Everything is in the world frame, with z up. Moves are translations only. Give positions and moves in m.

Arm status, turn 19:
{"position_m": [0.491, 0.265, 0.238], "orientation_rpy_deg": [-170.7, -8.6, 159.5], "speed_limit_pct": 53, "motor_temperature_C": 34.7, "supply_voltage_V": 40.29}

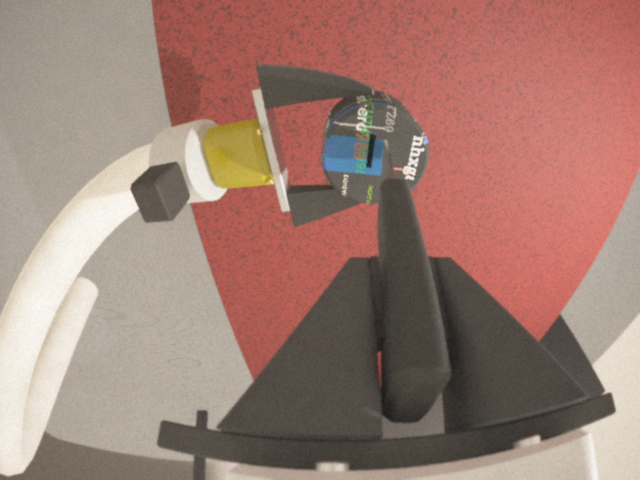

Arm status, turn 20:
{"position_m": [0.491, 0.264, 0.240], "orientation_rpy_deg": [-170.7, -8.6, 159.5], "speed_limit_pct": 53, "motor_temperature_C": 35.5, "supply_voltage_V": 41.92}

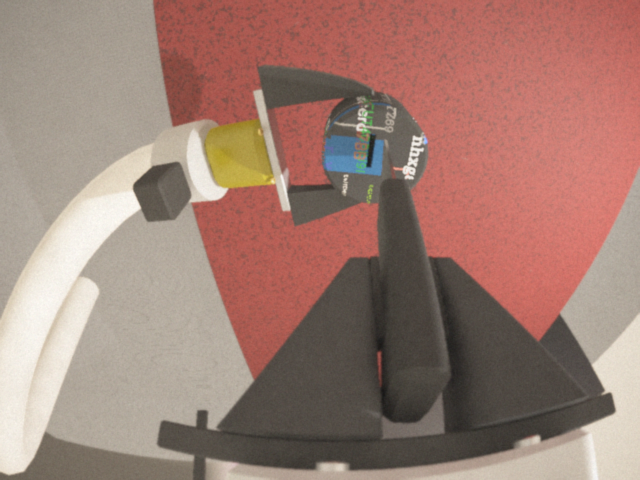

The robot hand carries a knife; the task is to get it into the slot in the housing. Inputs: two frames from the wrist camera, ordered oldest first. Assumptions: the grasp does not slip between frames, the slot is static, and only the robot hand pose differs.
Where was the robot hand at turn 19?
[0.491, 0.265, 0.238]
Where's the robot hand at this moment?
[0.491, 0.264, 0.240]
